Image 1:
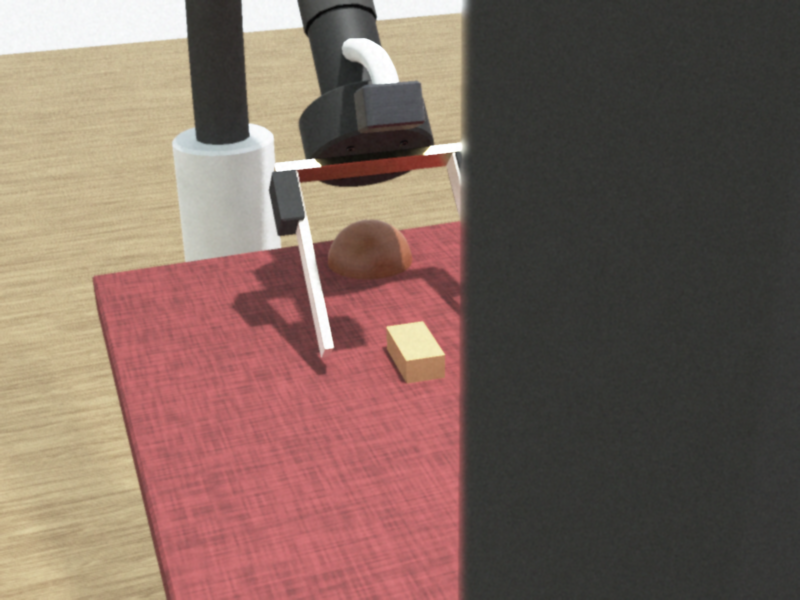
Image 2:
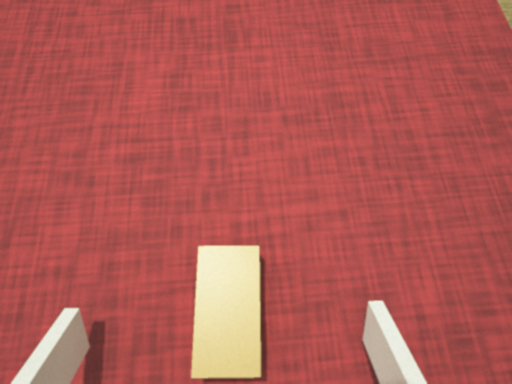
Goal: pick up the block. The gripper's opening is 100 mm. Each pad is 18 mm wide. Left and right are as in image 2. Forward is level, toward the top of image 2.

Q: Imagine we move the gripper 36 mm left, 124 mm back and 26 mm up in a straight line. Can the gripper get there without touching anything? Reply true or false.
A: true
